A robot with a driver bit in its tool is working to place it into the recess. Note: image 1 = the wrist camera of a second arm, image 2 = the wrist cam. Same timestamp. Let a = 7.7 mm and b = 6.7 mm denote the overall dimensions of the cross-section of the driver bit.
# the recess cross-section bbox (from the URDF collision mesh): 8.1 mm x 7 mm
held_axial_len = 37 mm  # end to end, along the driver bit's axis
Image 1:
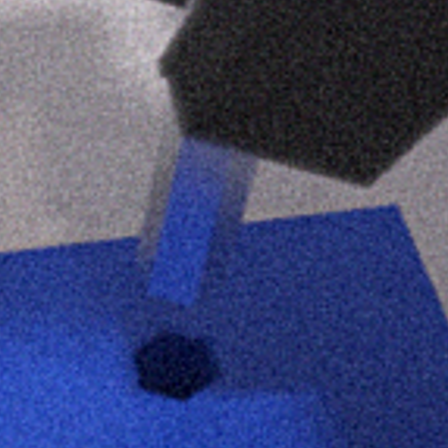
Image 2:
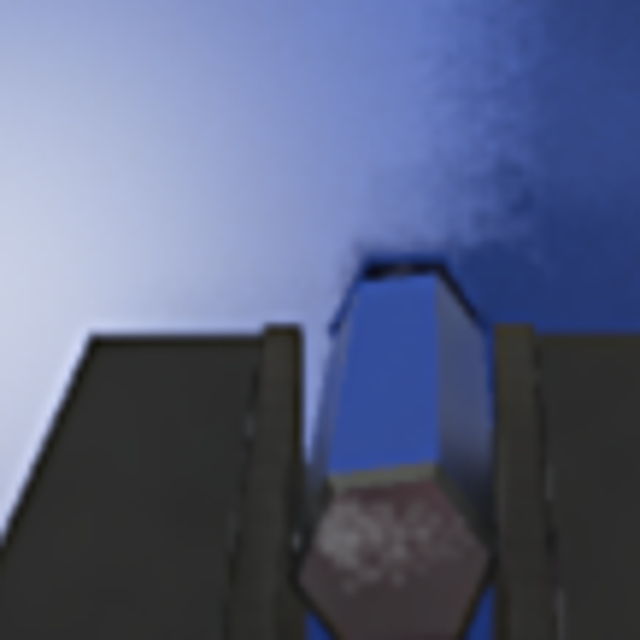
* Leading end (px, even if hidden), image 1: [178, 274]
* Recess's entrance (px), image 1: [174, 362]
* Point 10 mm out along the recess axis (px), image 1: [177, 293]
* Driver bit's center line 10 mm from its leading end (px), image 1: [198, 192]
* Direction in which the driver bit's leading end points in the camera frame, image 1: [-0.11, 0.75, 0.66]
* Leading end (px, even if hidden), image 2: [405, 344]
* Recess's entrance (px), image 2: [408, 327]
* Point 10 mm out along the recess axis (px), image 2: [405, 340]
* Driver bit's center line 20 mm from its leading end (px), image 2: [400, 445]
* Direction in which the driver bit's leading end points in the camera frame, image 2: [0.00, 0.02, 1.00]
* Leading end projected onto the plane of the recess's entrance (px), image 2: [408, 327]
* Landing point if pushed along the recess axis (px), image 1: [174, 362]
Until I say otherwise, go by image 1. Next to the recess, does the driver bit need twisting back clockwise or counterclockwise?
clockwise
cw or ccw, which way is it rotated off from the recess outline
ccw
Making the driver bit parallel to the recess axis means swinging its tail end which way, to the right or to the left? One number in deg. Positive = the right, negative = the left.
-7
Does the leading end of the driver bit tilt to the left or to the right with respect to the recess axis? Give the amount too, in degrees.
7 deg left
